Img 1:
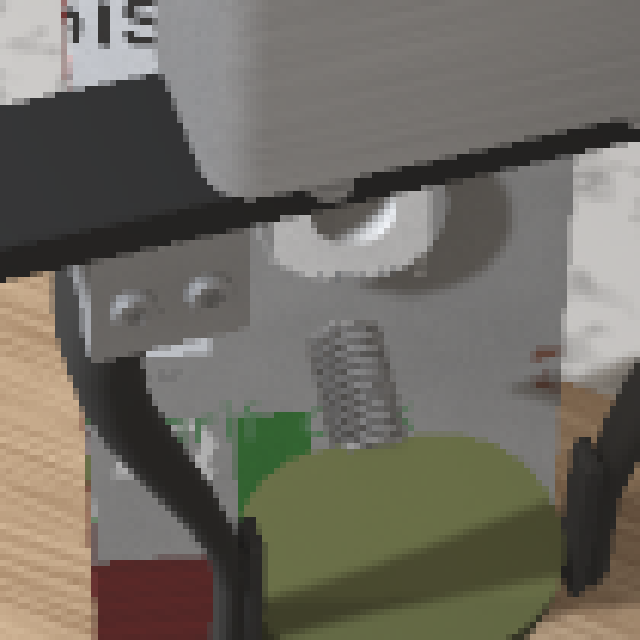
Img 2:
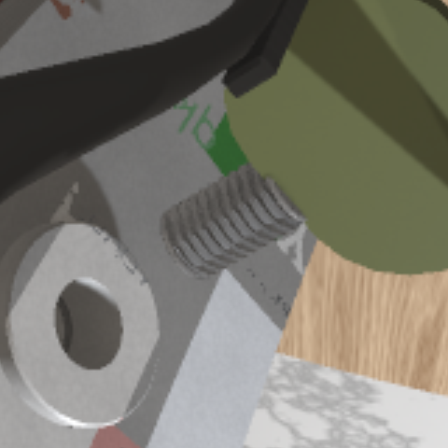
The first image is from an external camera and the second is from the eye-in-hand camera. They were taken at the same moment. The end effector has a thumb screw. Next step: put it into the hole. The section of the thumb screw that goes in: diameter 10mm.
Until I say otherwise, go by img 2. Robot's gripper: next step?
Swing the thumb screw's rear end 19° down in the image and 10° towards the camera, pivoting on its leading end. Move the thumb screw 8 mm down in the image and 11 mm towards the camera. Then slide it straight in.
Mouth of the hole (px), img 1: (353, 211)
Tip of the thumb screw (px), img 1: (343, 335)
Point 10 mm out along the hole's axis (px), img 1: (362, 265)
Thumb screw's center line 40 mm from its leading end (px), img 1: (415, 629)
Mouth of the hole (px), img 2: (89, 323)
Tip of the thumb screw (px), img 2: (185, 245)
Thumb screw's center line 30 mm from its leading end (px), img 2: (380, 131)
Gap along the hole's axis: 8 mm
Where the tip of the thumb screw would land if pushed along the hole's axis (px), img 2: (144, 250)
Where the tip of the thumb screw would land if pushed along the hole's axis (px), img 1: (336, 295)
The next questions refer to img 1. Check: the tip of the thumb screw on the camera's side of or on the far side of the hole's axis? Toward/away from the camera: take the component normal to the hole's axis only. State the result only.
Far side
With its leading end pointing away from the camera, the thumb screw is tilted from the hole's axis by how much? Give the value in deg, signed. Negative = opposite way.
-21
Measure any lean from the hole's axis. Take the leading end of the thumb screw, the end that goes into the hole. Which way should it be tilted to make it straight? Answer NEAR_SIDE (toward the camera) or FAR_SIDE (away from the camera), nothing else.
FAR_SIDE
